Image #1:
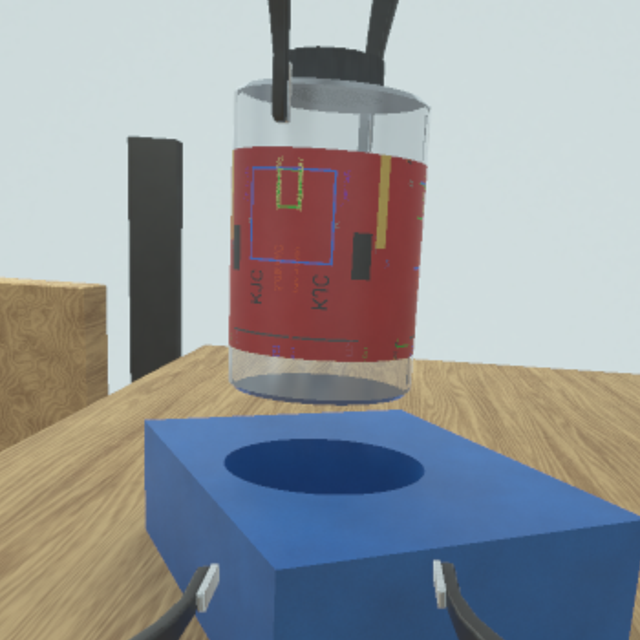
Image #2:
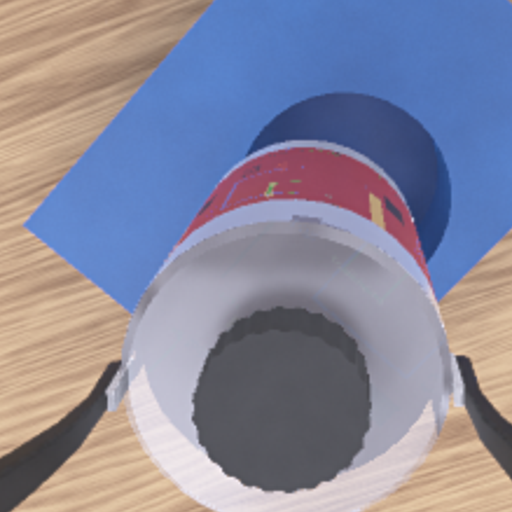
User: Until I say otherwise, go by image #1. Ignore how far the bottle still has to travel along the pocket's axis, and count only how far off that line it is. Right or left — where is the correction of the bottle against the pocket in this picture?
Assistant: Right

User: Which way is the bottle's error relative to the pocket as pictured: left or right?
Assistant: Left

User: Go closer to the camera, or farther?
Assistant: Closer.

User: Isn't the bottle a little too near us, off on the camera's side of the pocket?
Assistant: No
